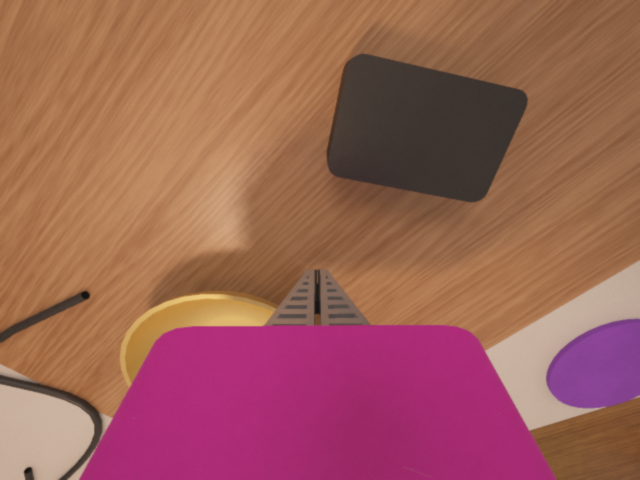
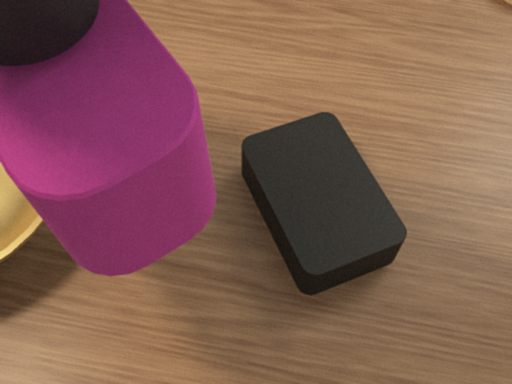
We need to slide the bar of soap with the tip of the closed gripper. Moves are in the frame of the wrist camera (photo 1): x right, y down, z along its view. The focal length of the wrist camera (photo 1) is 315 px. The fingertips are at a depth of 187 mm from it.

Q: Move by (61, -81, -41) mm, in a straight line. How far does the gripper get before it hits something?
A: About 61 mm
